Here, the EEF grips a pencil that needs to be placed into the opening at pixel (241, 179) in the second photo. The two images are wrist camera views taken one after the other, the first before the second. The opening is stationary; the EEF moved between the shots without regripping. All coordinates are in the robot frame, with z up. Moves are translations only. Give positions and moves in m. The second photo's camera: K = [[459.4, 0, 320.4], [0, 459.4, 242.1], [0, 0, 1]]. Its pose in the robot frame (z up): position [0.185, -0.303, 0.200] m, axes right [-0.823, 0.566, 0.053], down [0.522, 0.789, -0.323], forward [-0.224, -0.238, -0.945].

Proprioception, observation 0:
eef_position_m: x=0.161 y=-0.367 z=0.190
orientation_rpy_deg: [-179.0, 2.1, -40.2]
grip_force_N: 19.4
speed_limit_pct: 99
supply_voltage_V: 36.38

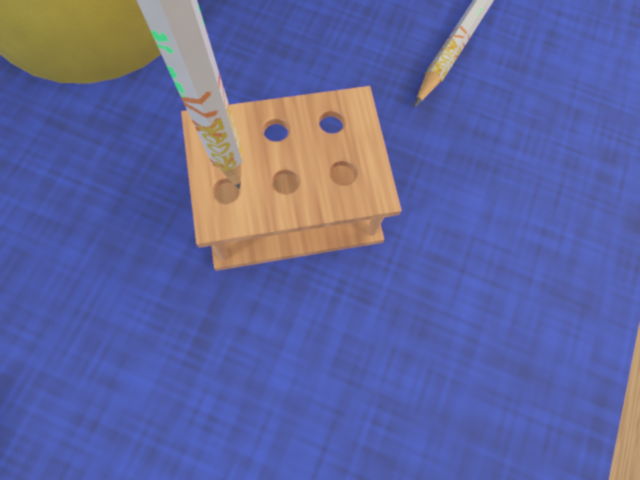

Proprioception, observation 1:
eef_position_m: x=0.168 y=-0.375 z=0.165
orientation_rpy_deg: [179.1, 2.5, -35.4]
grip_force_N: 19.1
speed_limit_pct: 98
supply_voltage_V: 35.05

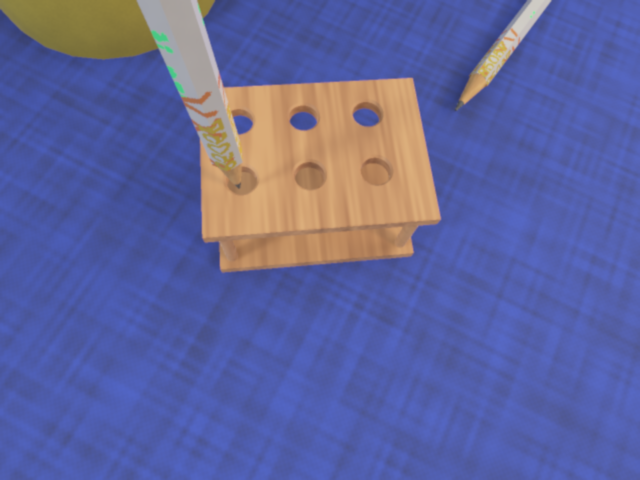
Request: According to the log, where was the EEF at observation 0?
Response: x=0.161 y=-0.367 z=0.190
